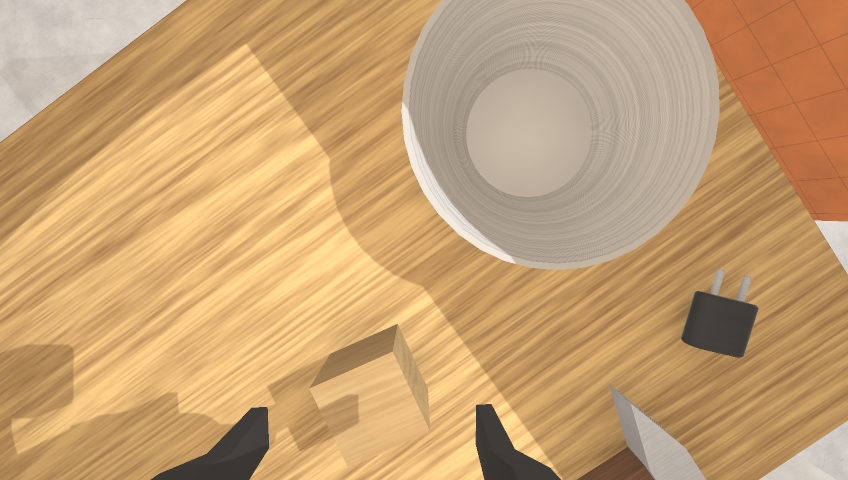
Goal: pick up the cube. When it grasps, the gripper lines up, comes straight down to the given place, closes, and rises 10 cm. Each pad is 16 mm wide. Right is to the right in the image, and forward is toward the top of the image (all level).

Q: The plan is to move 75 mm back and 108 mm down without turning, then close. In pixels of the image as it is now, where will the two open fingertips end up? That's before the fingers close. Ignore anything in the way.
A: (335, 442) and (449, 440)

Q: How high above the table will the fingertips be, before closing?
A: 17 mm

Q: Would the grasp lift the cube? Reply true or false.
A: false

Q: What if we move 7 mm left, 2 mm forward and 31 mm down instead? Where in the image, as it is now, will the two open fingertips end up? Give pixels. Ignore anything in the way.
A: (279, 383) and (449, 381)
